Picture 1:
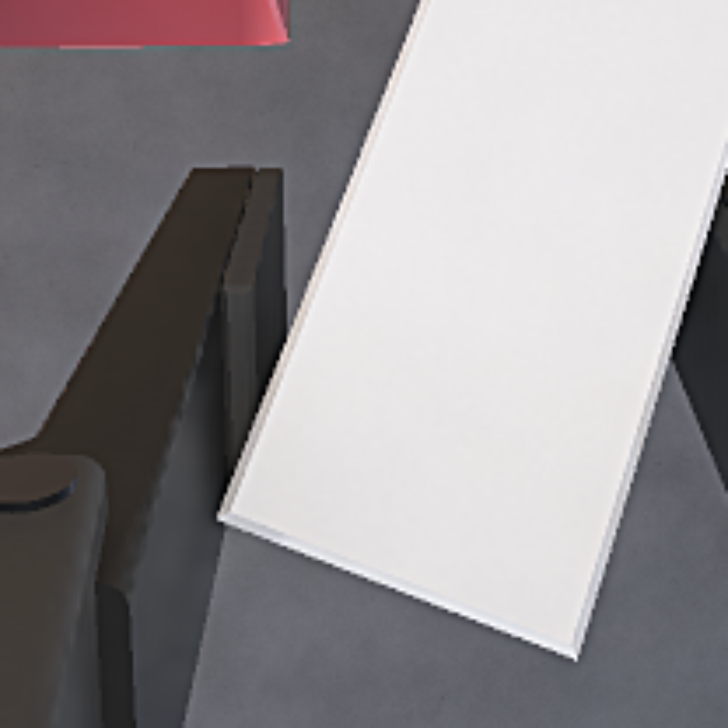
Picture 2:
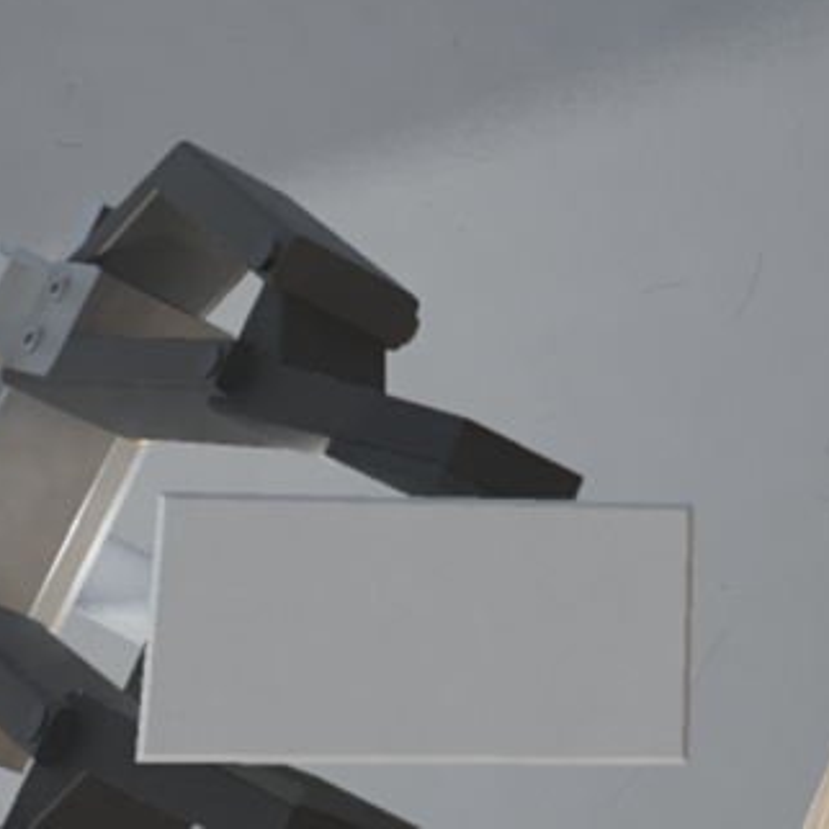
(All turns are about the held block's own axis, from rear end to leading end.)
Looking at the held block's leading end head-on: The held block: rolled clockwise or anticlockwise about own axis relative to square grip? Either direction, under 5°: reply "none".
anticlockwise
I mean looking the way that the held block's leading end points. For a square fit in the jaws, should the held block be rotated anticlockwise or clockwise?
anticlockwise
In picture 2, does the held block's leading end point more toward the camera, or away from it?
toward
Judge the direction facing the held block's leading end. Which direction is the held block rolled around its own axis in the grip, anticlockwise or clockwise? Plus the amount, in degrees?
21° anticlockwise
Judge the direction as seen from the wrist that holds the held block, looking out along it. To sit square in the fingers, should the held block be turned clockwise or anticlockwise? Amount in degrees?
21° anticlockwise
